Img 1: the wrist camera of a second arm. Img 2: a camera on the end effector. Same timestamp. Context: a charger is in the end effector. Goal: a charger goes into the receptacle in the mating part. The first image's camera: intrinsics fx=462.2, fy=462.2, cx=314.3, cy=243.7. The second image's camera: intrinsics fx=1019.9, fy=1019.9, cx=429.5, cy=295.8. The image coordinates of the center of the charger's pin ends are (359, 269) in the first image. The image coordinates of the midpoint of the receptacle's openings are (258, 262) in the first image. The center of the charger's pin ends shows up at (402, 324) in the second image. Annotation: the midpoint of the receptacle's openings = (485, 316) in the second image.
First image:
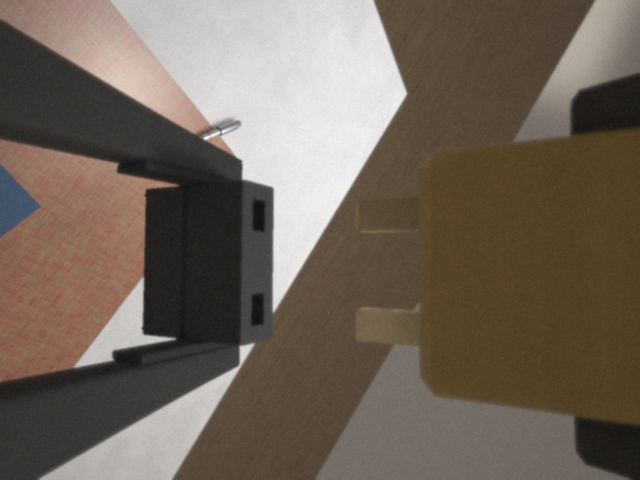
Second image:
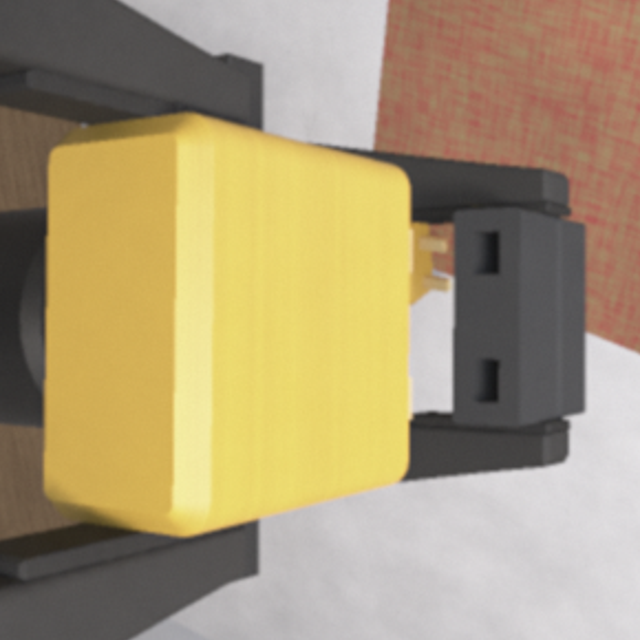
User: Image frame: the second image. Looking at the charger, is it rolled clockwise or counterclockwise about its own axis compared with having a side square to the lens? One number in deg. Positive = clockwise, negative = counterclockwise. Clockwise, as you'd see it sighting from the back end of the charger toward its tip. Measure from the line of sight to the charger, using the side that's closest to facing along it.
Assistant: 0
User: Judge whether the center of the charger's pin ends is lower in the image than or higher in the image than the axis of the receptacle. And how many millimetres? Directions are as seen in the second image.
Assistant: Lower, 1.4 mm
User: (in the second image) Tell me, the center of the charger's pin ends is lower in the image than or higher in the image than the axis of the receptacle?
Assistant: Lower
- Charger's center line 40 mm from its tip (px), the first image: (583, 273)
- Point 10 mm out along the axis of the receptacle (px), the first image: (295, 262)
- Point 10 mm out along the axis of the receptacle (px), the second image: (458, 316)
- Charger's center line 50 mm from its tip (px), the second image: (161, 323)
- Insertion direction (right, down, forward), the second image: [0.50, 0.03, 0.87]
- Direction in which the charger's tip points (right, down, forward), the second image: [0.50, 0.03, 0.87]
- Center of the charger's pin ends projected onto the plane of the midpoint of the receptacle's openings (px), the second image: (480, 324)
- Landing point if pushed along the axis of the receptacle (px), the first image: (255, 268)
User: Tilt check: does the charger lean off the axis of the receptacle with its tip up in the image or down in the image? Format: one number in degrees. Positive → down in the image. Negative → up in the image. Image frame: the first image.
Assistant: 0
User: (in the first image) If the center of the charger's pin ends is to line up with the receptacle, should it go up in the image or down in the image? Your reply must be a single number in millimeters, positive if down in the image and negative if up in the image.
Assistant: -1.4
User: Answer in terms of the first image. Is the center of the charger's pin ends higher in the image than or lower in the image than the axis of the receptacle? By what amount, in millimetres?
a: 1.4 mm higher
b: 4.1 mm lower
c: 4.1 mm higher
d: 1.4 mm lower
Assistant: d
